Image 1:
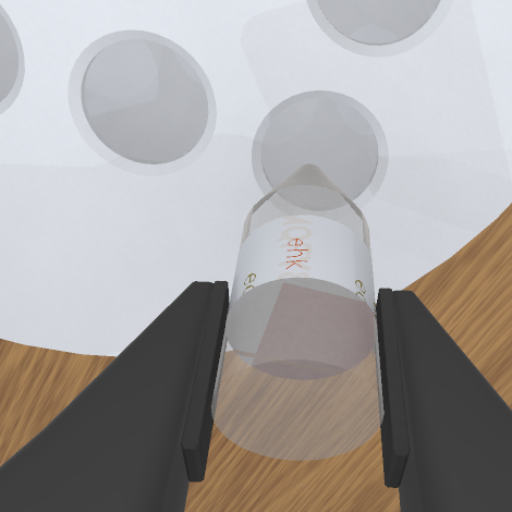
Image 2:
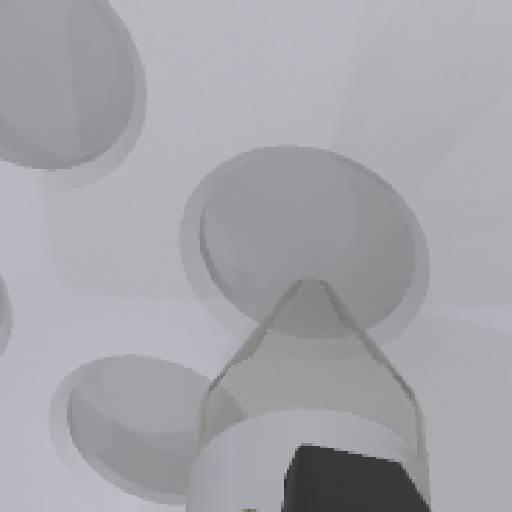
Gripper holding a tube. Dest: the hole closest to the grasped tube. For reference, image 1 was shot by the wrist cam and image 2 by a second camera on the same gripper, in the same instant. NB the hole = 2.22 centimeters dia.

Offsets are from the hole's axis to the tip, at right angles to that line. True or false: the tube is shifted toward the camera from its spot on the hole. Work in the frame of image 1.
False
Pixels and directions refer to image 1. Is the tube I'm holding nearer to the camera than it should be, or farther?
It's farther than it should be.
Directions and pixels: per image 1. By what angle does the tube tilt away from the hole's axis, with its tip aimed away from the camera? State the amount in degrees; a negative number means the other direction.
-12
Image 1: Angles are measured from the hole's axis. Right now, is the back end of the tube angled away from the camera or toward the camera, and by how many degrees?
Away from the camera, 12 degrees
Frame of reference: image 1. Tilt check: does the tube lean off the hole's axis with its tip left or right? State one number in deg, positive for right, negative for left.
3
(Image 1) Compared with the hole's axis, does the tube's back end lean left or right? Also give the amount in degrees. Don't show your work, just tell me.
Left, 3°
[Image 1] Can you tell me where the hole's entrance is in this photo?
[320, 160]
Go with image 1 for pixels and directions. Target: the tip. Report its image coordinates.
[309, 175]
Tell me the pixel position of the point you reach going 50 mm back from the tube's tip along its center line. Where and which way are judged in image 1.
[298, 405]
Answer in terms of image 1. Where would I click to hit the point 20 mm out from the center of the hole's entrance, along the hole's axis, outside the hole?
[323, 202]
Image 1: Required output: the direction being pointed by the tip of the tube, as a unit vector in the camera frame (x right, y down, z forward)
[0.00, -0.66, 0.75]
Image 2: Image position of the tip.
[310, 297]
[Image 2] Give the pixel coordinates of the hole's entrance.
[302, 259]
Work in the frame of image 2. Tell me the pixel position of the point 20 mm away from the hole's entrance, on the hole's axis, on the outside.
[255, 381]
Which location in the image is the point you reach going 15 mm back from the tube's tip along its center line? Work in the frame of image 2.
[309, 403]
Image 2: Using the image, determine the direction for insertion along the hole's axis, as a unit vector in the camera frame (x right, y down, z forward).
[0.21, -0.58, 0.79]
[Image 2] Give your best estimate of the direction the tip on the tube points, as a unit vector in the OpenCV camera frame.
[0.01, -0.66, 0.75]
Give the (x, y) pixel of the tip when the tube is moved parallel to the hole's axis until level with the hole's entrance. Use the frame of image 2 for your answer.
[316, 281]
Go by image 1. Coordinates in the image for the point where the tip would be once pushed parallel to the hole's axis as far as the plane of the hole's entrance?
[309, 170]
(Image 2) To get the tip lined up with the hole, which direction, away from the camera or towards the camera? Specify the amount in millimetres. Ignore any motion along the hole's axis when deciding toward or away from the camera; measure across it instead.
Towards, 2 mm
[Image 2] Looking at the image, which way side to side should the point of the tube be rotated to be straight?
Right
